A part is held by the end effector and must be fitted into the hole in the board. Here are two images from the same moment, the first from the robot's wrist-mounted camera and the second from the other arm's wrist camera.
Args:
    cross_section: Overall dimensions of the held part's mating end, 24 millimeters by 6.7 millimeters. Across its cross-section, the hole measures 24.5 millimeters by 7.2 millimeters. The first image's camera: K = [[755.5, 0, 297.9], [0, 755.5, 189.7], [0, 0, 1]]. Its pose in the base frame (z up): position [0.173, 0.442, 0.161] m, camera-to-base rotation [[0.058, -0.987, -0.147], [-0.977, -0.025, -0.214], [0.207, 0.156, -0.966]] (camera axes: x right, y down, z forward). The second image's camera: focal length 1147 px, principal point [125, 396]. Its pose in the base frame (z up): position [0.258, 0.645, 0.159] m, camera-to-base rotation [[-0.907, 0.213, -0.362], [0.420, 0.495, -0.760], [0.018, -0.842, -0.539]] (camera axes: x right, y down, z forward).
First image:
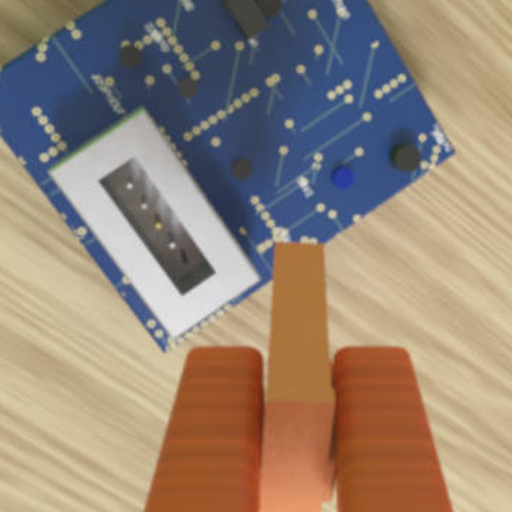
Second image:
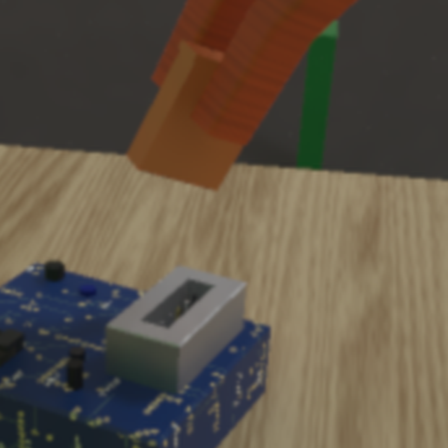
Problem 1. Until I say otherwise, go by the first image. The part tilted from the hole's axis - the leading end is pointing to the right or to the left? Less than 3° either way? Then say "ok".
right
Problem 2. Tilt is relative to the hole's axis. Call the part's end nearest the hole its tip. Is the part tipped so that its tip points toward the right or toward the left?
Its tip points toward the right.
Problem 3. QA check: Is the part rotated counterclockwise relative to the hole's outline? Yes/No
No
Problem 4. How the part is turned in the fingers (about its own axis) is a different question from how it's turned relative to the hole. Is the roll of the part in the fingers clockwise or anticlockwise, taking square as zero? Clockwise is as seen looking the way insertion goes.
clockwise
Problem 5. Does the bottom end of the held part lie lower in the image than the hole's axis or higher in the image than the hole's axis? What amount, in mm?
7.9 mm lower
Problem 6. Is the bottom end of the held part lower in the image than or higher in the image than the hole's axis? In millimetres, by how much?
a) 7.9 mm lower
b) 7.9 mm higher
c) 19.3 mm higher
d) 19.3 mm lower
a
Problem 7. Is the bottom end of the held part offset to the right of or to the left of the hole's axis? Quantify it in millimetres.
18.5 mm right
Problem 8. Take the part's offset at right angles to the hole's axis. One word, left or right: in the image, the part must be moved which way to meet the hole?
left
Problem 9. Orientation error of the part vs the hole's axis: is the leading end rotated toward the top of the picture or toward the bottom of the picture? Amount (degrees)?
22° up
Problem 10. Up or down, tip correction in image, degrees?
Down 22°
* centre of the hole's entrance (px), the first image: [158, 227]
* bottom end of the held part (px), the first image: [294, 308]
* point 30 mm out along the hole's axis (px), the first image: [165, 275]
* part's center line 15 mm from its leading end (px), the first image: [293, 385]
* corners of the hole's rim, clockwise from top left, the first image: [97, 180], [134, 156], [216, 272], [181, 296]
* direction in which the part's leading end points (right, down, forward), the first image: [0.00, -0.52, 0.85]
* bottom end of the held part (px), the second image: [172, 174]
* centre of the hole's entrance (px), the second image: [178, 302]
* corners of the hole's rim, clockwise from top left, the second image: [139, 320], [188, 278], [215, 285], [168, 328]
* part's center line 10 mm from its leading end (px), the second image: [192, 137]
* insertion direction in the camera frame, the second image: [-0.02, 0.84, 0.54]
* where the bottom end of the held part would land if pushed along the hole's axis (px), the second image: [168, 264]
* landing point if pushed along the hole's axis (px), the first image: [266, 267]
